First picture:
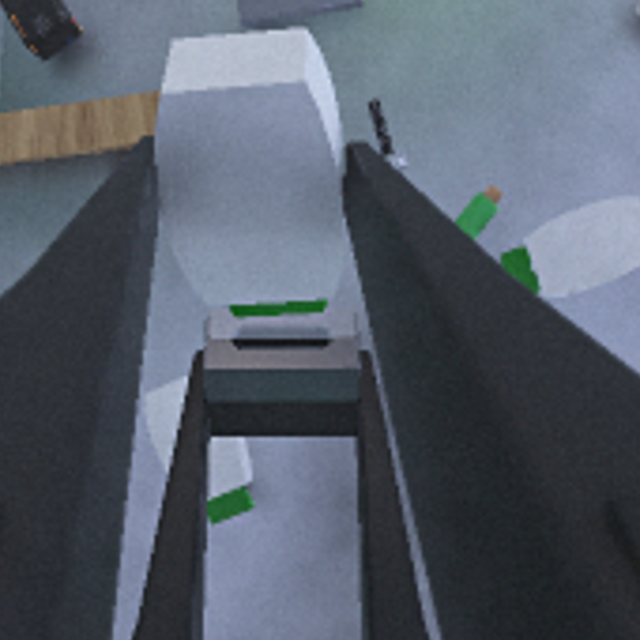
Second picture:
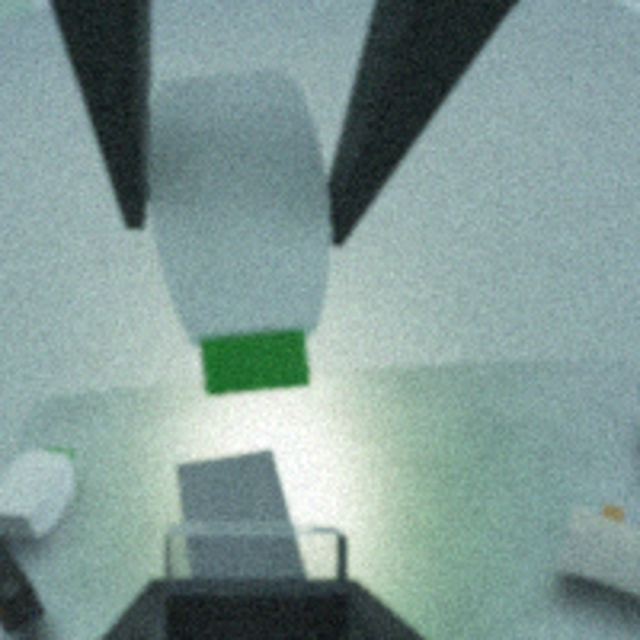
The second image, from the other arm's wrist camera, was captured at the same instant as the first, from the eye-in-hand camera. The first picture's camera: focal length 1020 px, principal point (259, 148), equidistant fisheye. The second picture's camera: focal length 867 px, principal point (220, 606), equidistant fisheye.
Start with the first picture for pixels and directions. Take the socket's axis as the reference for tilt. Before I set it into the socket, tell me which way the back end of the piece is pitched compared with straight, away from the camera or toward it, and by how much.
Away from the camera by 3°
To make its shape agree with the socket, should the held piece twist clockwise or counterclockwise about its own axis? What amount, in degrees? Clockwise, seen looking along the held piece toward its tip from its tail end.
1° counterclockwise
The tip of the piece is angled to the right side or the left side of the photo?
It is angled to the right side.
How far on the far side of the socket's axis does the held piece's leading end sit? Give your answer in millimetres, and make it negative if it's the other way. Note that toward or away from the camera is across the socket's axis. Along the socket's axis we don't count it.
-13.1
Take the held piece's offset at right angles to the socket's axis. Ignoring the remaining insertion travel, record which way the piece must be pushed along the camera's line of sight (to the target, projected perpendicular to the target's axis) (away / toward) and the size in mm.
Away, 13.1 mm
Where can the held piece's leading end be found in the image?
(278, 310)
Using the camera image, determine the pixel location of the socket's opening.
(281, 337)
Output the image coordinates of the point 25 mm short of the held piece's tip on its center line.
(260, 204)
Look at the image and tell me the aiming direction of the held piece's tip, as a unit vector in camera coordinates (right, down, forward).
[0.13, 0.79, 0.60]
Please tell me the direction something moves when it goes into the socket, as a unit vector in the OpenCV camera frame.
[0.03, 0.76, 0.64]
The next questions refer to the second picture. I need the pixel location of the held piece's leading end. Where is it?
(258, 392)
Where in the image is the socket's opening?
(255, 528)
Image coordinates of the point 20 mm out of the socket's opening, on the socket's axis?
(255, 416)
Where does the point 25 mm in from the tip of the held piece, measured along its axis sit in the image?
(242, 242)
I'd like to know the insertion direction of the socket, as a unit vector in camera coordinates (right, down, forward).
[0.00, 0.98, 0.21]
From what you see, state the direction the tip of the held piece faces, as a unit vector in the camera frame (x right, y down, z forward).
[0.10, 0.98, 0.16]
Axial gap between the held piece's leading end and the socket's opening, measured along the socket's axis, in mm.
23.8 mm
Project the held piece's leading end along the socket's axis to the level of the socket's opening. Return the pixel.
(257, 538)
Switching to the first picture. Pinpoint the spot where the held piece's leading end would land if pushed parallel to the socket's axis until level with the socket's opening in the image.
(280, 389)
